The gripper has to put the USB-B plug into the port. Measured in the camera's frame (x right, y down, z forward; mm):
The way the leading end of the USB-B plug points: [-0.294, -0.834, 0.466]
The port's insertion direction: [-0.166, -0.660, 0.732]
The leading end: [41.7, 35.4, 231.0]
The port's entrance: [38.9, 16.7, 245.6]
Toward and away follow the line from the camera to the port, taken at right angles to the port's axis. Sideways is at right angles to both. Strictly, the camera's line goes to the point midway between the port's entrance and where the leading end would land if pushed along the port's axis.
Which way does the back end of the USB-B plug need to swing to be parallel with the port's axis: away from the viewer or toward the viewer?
Toward
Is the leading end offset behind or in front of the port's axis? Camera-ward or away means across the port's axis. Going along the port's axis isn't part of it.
Behind
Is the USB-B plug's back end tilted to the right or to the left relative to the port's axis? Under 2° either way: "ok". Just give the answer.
ok
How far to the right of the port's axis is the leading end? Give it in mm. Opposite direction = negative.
-2.5
